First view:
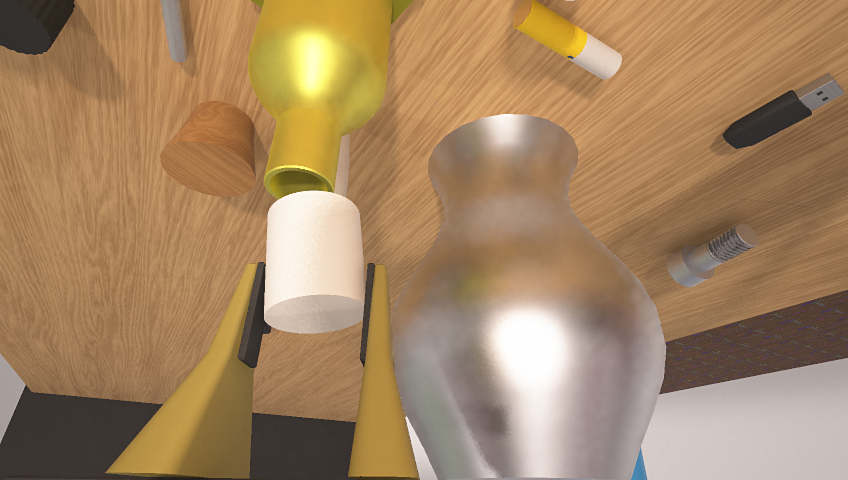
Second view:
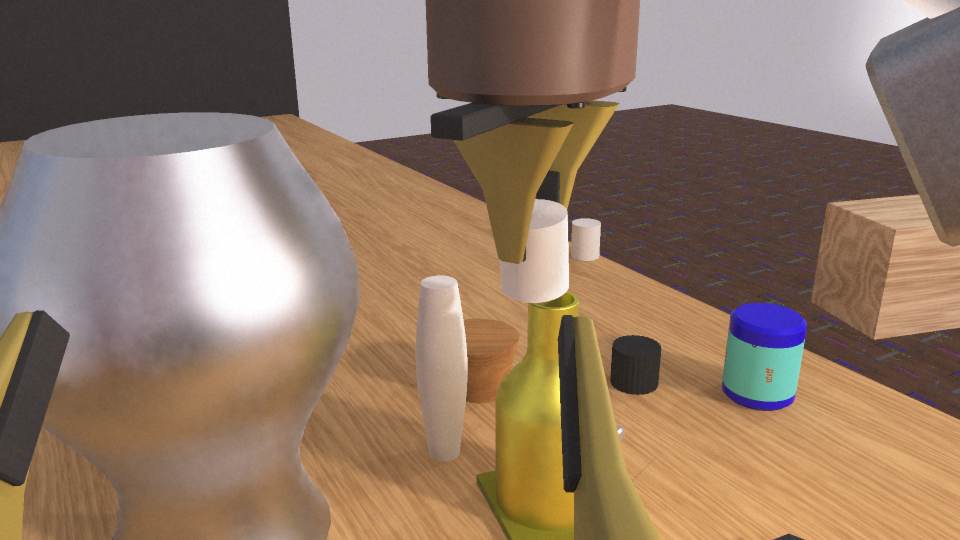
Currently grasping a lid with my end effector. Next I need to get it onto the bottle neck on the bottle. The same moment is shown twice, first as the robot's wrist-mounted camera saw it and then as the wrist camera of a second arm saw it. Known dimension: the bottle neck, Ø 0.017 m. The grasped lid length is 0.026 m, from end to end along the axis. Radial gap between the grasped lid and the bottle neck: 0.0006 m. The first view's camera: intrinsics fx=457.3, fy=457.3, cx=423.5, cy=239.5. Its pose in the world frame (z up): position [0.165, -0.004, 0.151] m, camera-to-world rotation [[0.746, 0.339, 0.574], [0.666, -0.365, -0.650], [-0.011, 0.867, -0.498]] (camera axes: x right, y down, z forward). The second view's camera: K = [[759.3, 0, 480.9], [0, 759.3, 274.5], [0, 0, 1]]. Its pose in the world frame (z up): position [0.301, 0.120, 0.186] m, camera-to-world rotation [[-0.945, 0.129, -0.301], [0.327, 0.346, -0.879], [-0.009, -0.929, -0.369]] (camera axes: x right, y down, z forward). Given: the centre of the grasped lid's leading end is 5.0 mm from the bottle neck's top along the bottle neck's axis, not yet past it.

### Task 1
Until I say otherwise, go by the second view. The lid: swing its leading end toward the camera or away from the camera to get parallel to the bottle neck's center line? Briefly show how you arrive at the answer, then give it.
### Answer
If it were straight, the lid would be seen about 68° from end-on
It's seen about 60° from end-on
Its back end leans 68 - 60 = 8° toward the camera, so its leading end points away from the camera
=> toward
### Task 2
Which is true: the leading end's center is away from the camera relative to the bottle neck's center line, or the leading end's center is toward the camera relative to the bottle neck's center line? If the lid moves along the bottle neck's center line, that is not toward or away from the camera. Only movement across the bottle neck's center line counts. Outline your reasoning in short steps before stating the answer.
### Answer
The second view: leading end at x=535, y=285, bottle neck at x=553, y=298
The first view: leading end at x=314, y=216, bottle neck at x=299, y=188
Let g be the gap along the axis, d the offset away from the second view's camera, and s the offset to the right in the second view
s ≈ -6.1 mm
In the second view it looks 4.2 mm out along the axis: 0.92 g + 0.4 d + 0.01 s = 4.2
In the first view it looks 4.9 mm across the axis (right is positive): -0.73 d - 0.68 s = 4.9
Solving: g = 5.1 mm, d = -1.0 mm
=> toward
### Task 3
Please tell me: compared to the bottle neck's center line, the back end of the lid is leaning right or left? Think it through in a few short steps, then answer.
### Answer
Leading end at x=535, y=285
20 mm back along its center line: x=532, y=231
If it were straight, that would be at x=536, y=228
The difference has a component of 3.5 px left
At about 3.12 px/mm, that's 3.5 / 3.12 = 1.1 mm
Its back end leans asin(1.1 / 20) = 3° that way, so its leading end points right
=> left
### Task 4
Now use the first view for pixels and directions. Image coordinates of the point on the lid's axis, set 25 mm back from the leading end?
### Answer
x=317, y=309
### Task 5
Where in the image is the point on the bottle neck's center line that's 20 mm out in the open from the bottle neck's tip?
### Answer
x=286, y=260
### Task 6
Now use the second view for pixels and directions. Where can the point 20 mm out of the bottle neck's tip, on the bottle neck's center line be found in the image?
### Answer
x=555, y=242
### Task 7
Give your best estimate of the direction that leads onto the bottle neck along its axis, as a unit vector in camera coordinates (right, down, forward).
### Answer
[0.01, 0.93, 0.37]
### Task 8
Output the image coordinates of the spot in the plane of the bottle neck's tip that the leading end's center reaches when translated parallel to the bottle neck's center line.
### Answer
x=535, y=299
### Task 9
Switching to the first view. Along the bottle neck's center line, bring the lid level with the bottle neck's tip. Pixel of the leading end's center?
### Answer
x=317, y=200
